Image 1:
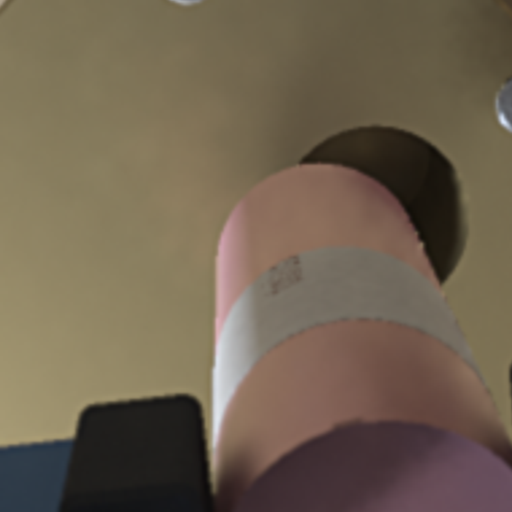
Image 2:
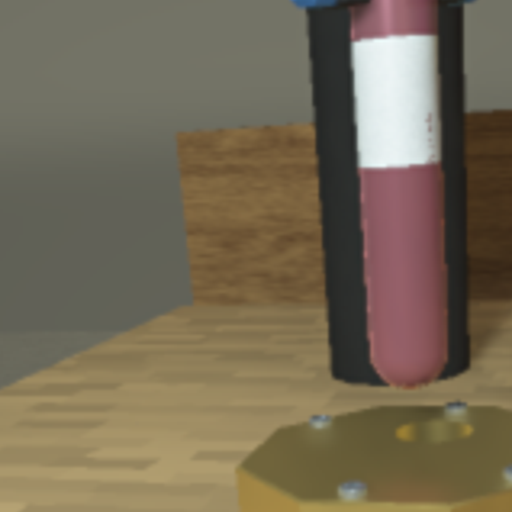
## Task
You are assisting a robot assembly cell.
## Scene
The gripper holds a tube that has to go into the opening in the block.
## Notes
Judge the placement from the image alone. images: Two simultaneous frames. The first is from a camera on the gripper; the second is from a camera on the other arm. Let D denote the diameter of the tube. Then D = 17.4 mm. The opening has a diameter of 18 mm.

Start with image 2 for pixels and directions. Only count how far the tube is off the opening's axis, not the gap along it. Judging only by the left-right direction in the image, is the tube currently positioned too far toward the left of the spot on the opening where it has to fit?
Yes
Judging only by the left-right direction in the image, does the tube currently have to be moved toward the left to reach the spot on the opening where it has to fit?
No
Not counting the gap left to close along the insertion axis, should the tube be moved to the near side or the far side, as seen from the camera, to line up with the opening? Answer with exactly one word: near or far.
far
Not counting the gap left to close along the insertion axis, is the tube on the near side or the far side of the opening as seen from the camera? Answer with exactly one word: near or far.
near
